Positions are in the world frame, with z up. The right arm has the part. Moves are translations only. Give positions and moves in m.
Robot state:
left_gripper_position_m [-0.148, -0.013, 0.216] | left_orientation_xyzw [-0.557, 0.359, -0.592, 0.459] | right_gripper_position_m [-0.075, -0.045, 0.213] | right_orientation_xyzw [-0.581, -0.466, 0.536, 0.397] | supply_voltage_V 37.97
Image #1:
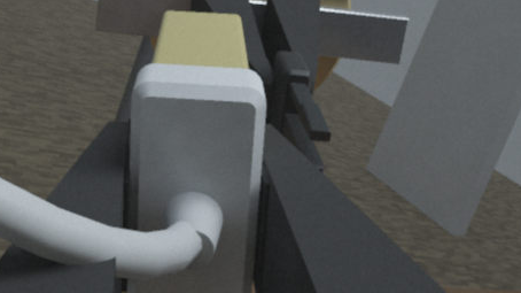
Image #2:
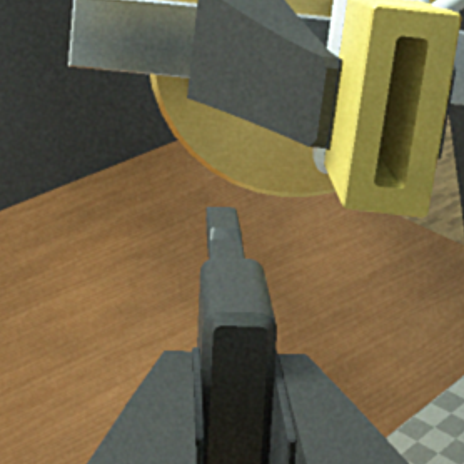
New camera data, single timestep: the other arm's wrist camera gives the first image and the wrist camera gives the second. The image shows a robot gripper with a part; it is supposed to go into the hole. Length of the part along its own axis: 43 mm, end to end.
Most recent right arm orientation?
[-0.581, -0.466, 0.536, 0.397]
